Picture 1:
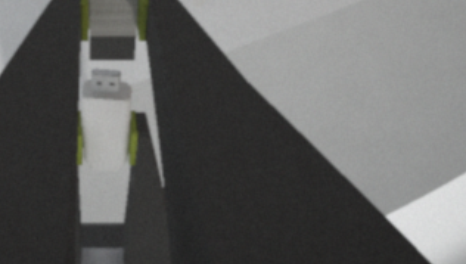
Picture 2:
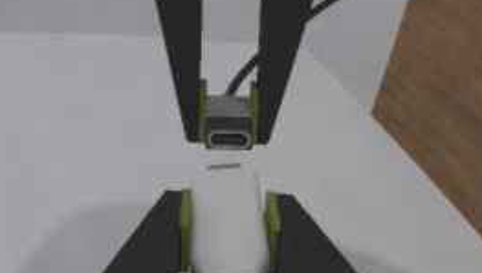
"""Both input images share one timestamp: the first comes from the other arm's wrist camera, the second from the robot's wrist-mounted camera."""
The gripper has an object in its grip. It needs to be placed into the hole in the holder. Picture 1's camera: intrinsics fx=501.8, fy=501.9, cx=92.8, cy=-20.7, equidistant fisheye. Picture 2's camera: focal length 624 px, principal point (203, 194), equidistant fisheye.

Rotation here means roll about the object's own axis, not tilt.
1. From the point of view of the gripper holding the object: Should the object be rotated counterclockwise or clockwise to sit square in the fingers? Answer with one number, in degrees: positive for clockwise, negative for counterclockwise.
6.9

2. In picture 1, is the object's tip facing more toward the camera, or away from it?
toward
